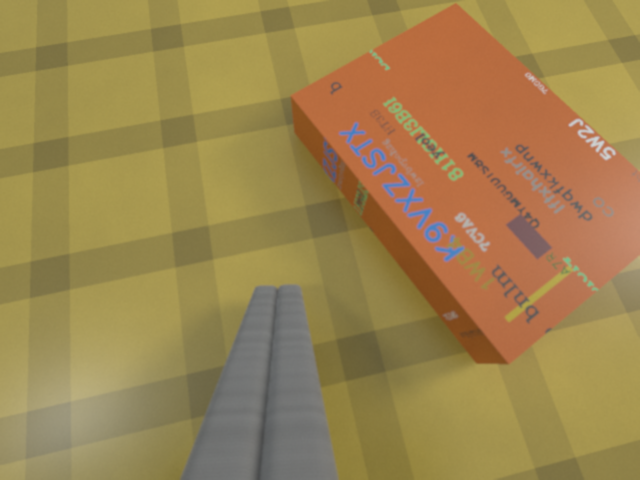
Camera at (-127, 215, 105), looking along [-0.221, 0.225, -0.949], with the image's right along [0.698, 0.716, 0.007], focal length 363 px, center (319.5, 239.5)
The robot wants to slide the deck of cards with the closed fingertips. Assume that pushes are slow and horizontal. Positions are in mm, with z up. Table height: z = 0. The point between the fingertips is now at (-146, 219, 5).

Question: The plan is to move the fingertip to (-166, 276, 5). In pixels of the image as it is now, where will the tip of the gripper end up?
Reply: (368, 129)

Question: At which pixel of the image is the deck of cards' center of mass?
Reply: (465, 168)

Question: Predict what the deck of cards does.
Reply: It slides, and turns clockwise by about 25° (seen from above).

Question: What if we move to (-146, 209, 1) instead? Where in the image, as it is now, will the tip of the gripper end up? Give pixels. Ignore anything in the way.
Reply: (253, 324)

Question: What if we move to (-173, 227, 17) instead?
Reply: (227, 193)
